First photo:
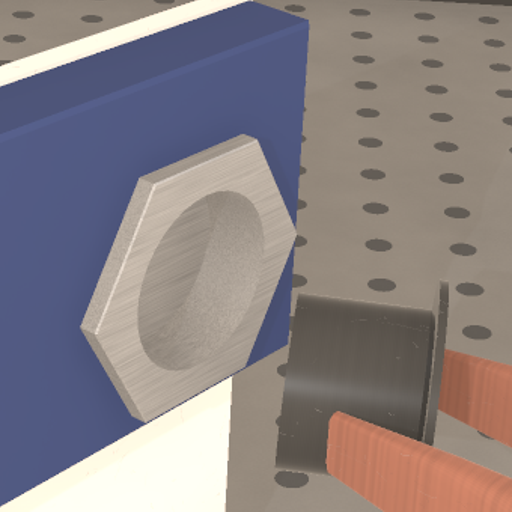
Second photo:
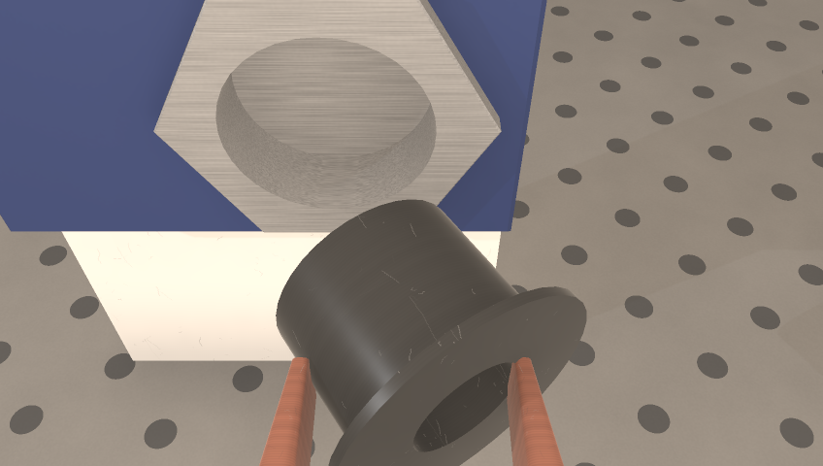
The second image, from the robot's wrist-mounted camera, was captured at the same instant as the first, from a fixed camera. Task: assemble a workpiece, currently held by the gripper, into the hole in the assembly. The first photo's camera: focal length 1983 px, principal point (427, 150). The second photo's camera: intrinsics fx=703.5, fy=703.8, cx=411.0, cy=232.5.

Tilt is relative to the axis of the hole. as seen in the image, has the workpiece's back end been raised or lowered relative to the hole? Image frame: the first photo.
it's been raised.

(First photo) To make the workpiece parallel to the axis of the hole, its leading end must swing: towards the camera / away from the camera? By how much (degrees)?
30° away

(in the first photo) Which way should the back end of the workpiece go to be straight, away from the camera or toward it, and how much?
Toward the camera, 30 degrees.

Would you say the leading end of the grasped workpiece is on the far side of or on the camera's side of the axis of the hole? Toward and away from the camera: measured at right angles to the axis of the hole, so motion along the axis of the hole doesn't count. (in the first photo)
Far side

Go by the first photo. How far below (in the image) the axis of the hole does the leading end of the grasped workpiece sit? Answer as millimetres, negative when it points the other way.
+12.5

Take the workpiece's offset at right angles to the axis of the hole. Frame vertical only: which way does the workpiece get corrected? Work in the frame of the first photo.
Toward the top
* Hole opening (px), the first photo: (203, 281)
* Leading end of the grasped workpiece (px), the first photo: (287, 380)
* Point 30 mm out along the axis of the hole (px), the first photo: (308, 327)
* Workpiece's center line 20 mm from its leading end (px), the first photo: (375, 391)
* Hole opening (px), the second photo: (327, 133)
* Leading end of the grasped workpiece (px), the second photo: (367, 278)
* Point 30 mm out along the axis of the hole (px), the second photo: (312, 250)
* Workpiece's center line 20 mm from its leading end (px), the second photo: (425, 352)
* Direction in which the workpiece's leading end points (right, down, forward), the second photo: [-0.56, -0.65, 0.52]
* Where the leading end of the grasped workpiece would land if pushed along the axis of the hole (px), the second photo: (371, 207)
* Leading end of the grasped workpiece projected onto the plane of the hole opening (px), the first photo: (221, 350)
